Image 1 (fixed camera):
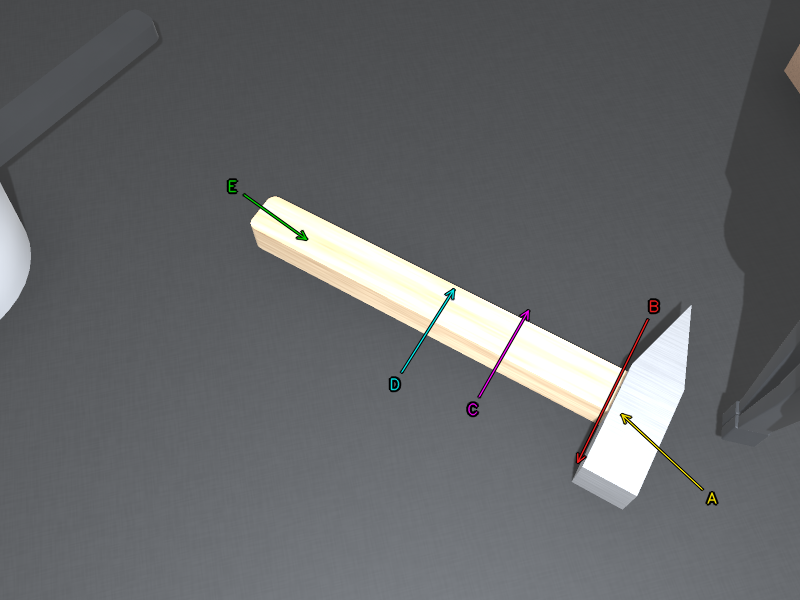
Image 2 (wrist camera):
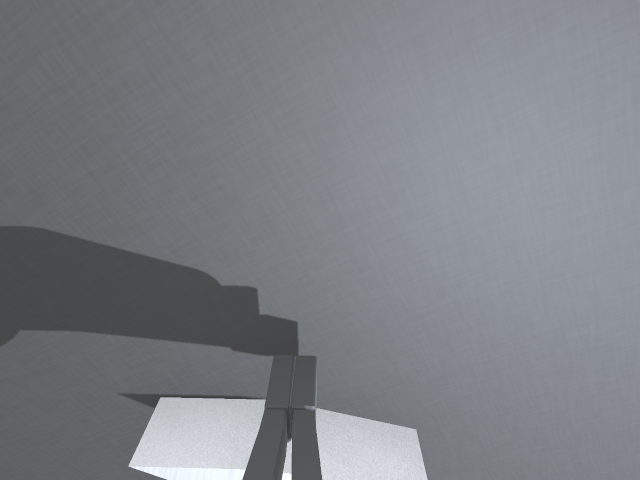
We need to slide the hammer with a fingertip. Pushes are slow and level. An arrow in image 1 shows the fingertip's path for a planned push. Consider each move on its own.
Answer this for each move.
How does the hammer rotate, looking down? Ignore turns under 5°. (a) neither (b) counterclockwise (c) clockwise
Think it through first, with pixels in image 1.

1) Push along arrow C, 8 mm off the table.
Center of mass: (610, 400)
Path: (479, 396) to (528, 310)
Looking along the push, its line passes 66 mm left of the center of mass.
Pushing on the left turns it clockwise.
Answer: c

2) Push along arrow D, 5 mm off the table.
Center of mass: (610, 400)
Path: (401, 372) to (453, 289)
Looking along the push, its line passes 113 mm left of the center of mass.
Pushing on the left turns it clockwise.
Answer: c
